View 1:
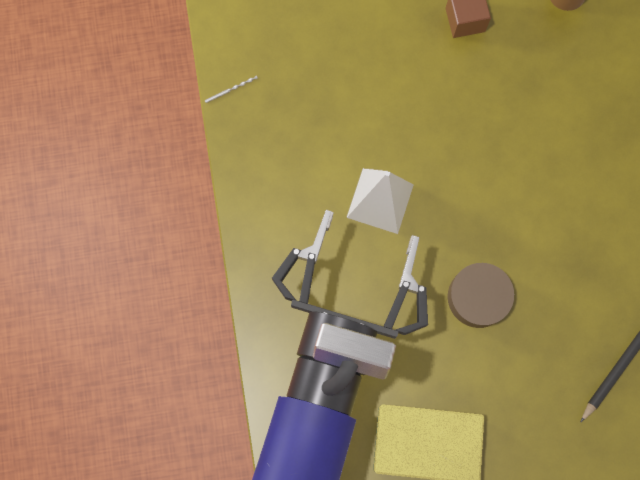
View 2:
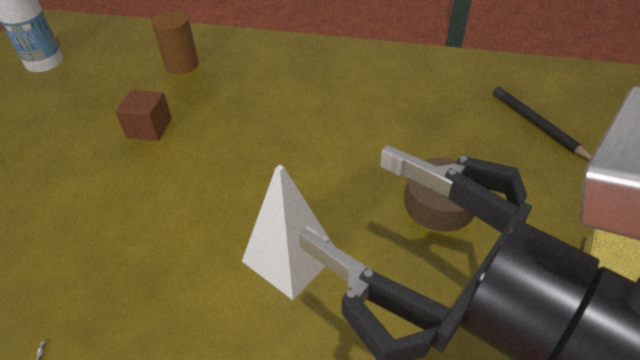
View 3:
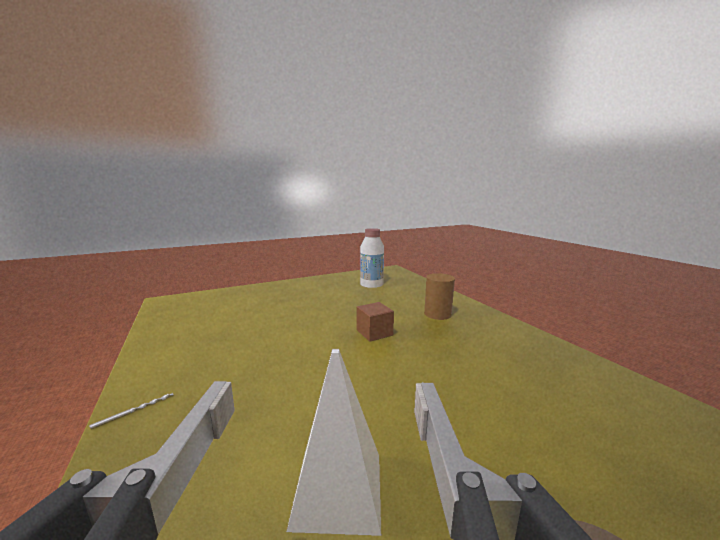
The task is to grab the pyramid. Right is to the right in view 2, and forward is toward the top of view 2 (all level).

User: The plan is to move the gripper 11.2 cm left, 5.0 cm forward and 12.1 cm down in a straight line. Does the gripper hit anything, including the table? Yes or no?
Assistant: Yes
